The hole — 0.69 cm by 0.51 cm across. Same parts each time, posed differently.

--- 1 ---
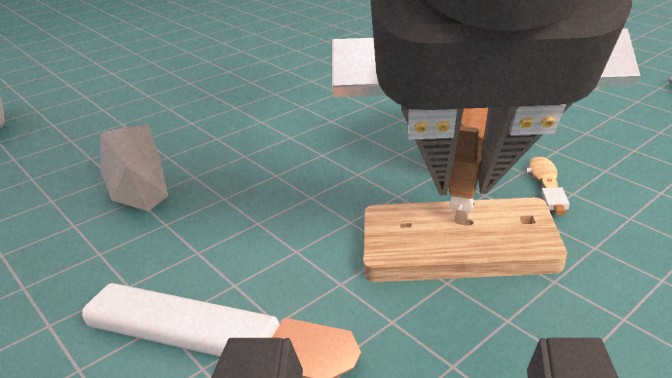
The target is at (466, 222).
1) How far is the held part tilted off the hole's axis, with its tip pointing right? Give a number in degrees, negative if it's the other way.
0.0
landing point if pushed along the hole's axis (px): (460, 222)
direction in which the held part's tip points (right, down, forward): [0.02, 0.76, 0.65]

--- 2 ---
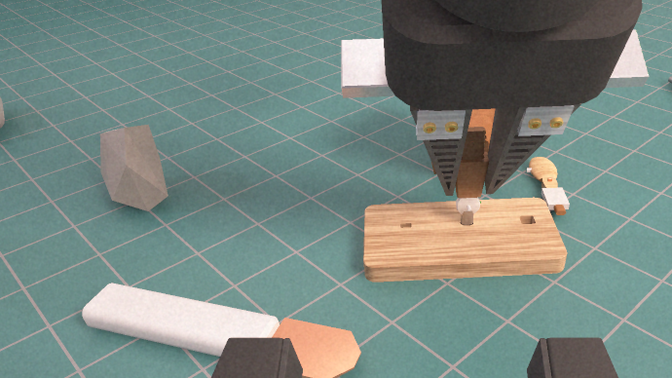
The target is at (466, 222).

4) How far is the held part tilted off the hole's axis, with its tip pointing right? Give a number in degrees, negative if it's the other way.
0.0
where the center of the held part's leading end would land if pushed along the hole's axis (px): (466, 222)
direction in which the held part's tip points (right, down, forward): [0.02, 0.76, 0.65]

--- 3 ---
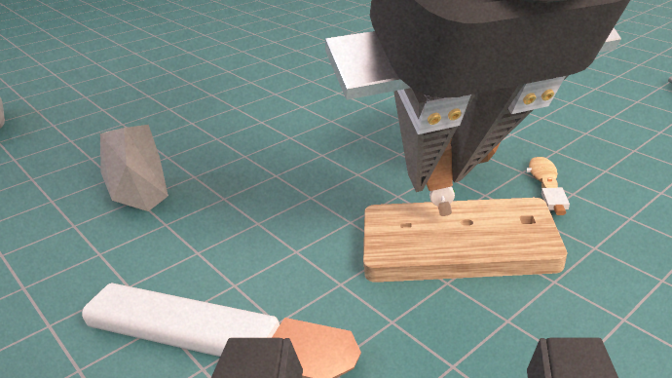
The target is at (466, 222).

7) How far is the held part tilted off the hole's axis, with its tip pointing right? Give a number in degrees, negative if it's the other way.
10.6
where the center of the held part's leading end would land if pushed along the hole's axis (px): (445, 223)
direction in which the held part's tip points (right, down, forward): [0.20, 0.73, 0.65]

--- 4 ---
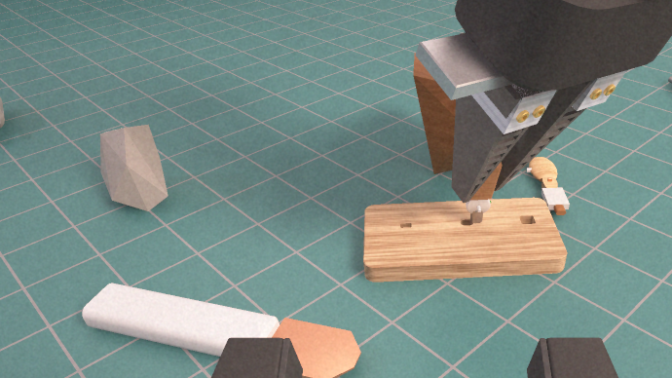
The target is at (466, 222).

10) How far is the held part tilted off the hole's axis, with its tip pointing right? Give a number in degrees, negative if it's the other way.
-1.5
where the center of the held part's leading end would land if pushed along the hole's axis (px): (476, 222)
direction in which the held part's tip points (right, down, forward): [0.01, 0.64, 0.77]

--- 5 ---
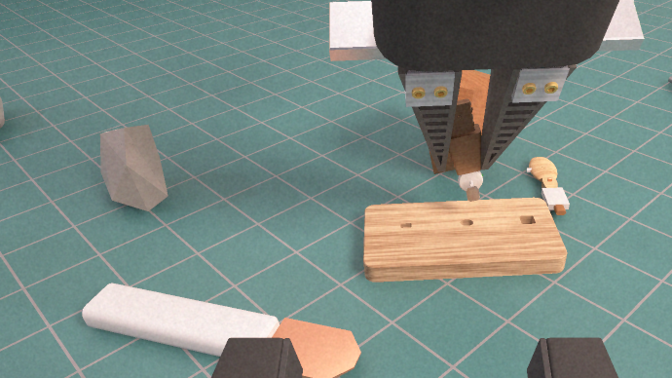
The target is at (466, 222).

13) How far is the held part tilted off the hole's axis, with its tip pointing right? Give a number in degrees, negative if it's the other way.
11.6
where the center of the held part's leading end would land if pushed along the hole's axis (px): (472, 218)
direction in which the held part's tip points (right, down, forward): [0.22, 0.73, 0.64]

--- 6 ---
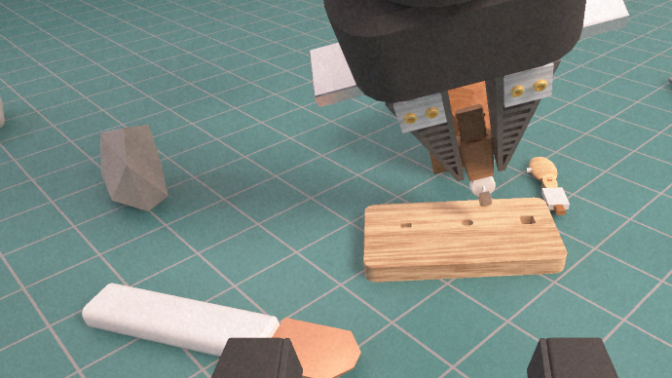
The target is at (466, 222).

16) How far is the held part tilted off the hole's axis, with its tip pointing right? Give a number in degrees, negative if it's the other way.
12.4
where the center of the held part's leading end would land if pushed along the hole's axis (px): (484, 221)
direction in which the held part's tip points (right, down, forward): [0.23, 0.73, 0.65]

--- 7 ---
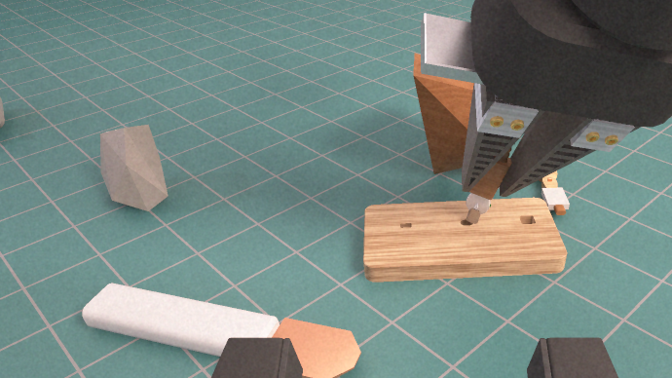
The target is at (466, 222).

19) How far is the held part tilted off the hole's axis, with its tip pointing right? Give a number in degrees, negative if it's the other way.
-13.4
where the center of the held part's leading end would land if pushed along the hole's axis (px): (471, 222)
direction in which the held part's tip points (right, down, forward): [-0.22, 0.74, 0.64]

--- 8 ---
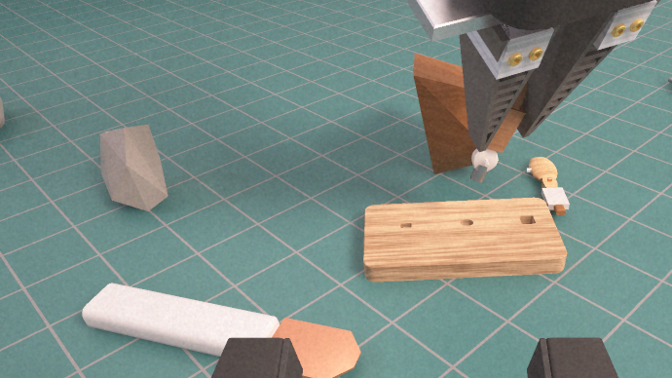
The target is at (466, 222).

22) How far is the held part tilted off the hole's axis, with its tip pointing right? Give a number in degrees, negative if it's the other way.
-17.8
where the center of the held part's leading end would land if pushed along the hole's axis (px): (473, 225)
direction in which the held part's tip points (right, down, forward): [-0.31, 0.79, 0.52]
